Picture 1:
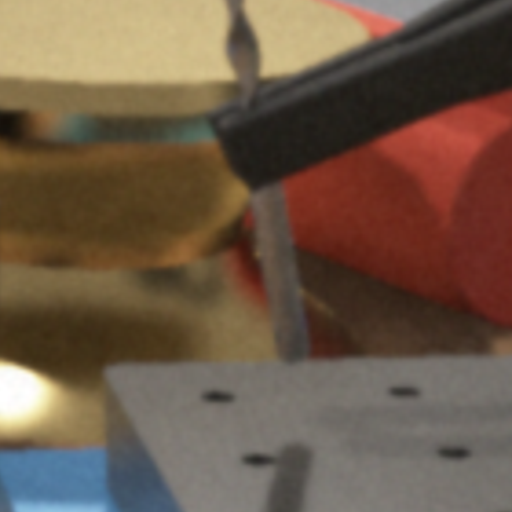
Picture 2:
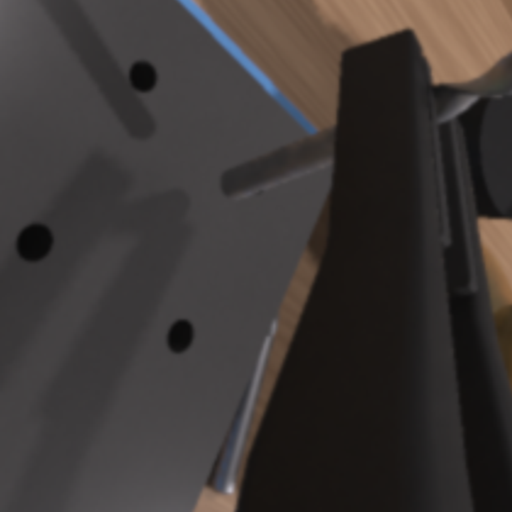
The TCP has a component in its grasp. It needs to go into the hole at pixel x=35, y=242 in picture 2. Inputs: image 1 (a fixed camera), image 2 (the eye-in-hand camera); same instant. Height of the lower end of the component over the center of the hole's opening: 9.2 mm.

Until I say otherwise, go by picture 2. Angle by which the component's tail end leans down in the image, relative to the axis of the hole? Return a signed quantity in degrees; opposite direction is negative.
-14
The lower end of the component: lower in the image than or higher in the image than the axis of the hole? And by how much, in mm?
7.8 mm higher
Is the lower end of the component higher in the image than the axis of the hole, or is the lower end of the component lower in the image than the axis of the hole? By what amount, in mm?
7.8 mm higher
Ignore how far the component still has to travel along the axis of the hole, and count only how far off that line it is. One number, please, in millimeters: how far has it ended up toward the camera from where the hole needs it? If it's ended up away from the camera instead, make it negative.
-23.7 mm
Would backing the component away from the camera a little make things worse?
Yes
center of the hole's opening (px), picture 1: (453, 453)
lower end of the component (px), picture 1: (294, 357)
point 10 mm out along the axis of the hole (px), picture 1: (456, 384)
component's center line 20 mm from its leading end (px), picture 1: (272, 227)
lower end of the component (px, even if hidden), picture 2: (230, 185)
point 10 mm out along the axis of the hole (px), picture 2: (78, 244)
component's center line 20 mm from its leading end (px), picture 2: (329, 146)
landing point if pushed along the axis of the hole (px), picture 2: (190, 186)
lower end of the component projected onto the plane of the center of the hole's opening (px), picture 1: (293, 419)
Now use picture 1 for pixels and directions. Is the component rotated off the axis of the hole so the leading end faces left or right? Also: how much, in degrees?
9° right
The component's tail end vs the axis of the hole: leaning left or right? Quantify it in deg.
9° left
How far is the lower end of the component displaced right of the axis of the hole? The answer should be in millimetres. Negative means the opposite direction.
-22.3
